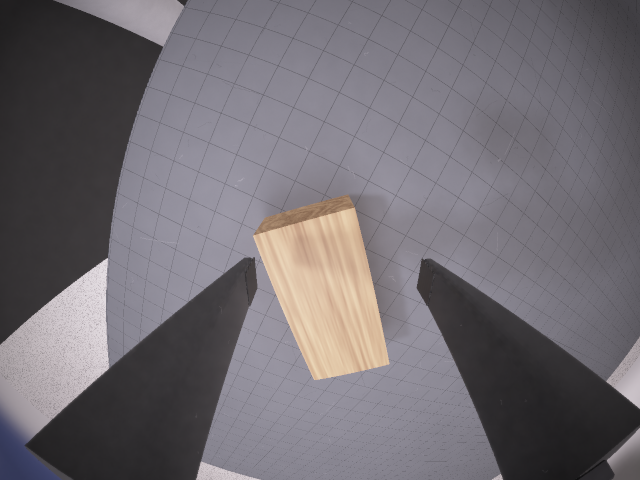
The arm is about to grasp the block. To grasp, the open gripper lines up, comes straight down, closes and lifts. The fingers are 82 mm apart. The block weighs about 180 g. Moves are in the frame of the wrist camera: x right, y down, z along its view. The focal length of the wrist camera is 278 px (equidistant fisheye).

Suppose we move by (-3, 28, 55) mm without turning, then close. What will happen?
It's held firmly, and lifts cleanly.

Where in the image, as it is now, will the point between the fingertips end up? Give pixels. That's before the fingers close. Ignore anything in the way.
(328, 304)

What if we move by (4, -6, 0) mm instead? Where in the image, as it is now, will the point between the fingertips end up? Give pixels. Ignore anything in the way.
(348, 261)

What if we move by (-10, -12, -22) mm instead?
(317, 252)

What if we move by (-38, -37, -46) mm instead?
(236, 178)

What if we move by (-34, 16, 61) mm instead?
(285, 286)

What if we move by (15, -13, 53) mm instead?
(355, 244)

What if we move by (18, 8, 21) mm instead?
(367, 282)

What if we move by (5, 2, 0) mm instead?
(348, 277)
